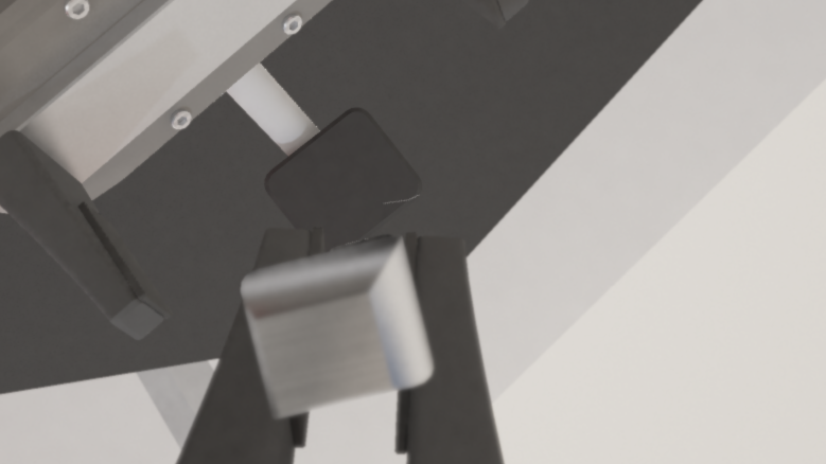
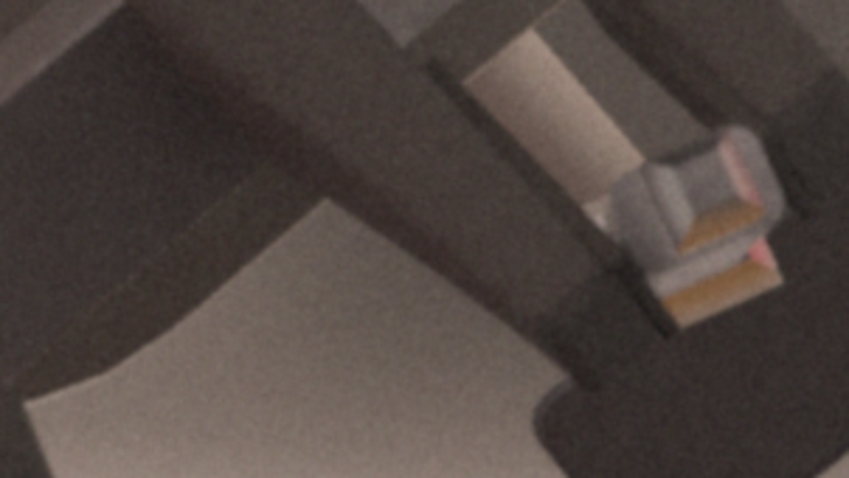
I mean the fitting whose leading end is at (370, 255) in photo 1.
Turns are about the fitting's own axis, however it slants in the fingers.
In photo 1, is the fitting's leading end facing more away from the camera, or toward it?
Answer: away

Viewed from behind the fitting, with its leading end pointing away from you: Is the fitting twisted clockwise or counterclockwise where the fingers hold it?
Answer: counterclockwise

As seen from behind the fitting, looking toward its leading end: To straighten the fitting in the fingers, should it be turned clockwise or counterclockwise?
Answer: clockwise

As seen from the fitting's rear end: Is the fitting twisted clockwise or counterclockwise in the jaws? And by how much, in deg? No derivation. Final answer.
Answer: counterclockwise, 17 degrees

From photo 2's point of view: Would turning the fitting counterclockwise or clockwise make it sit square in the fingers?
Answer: counterclockwise
